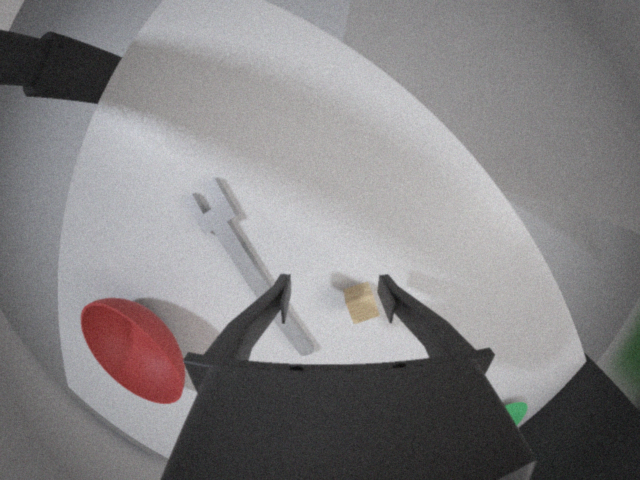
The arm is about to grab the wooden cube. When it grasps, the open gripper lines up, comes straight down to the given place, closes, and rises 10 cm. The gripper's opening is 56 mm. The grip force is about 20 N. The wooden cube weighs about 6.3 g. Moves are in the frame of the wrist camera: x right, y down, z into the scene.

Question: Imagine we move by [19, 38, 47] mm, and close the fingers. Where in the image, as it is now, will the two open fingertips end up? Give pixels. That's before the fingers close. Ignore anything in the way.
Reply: [320, 317] and [384, 316]

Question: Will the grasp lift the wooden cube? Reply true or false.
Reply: false

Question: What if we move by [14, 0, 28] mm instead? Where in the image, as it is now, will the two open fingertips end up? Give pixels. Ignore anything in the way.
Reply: [314, 276] and [387, 276]

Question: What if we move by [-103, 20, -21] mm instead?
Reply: [143, 309] and [213, 319]
